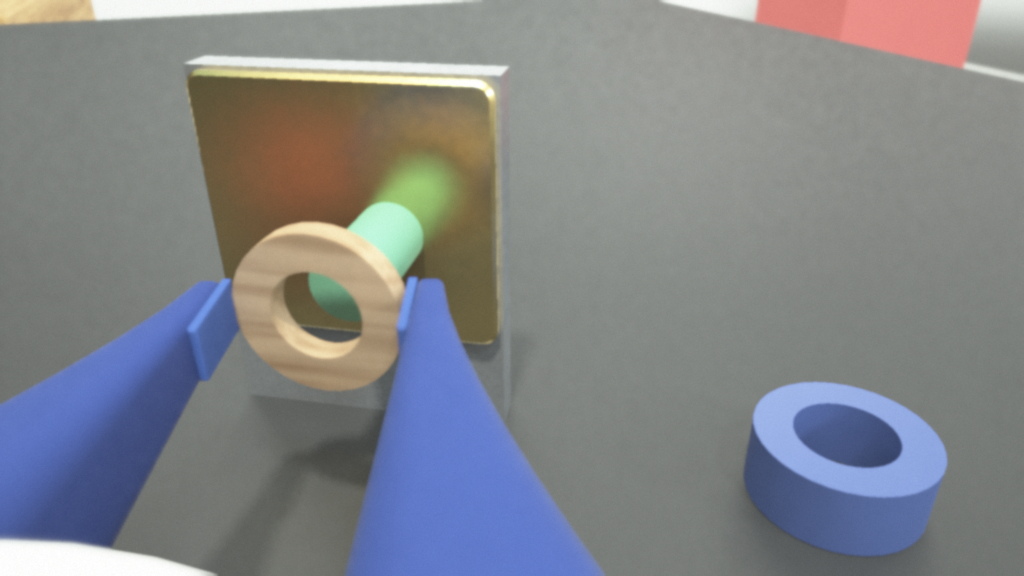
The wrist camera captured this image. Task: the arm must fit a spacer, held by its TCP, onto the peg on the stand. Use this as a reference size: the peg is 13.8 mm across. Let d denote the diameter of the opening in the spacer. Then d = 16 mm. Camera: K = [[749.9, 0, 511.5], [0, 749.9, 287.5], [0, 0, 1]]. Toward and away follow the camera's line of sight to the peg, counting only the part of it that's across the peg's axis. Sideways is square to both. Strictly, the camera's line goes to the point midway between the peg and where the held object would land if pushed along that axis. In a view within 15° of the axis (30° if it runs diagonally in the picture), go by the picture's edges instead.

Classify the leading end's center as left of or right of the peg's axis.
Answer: Left
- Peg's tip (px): [345, 287]
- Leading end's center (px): [328, 302]
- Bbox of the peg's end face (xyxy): [308, 251, 383, 321]
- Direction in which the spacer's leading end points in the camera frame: [0.19, -0.45, 0.87]
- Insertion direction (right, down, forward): [0.19, -0.46, 0.87]
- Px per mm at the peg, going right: 5.8
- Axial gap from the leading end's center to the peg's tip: 6.1 mm
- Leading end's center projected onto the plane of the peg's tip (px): [342, 285]
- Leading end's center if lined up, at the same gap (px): [331, 303]
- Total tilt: 0 degrees
